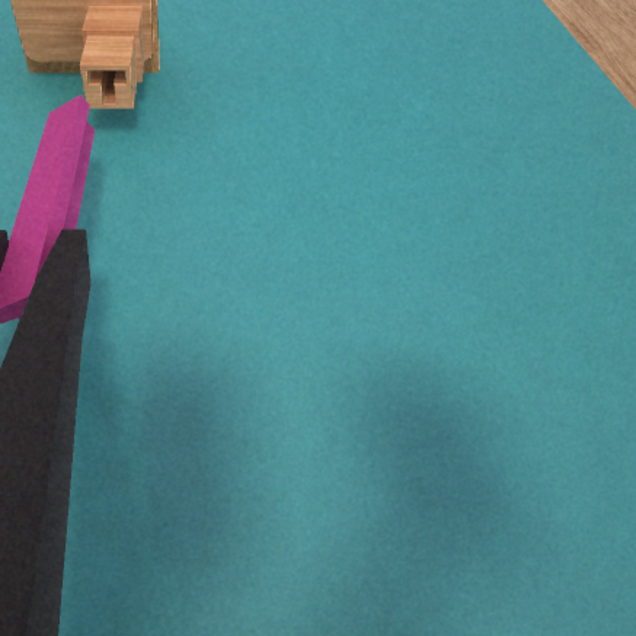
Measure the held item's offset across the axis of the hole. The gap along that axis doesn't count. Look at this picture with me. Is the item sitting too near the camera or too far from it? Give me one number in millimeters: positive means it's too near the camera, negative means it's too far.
+3.9 mm
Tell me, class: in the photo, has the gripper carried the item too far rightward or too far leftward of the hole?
It has carried it too far leftward.
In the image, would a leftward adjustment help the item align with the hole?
No
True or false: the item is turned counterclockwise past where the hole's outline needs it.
True
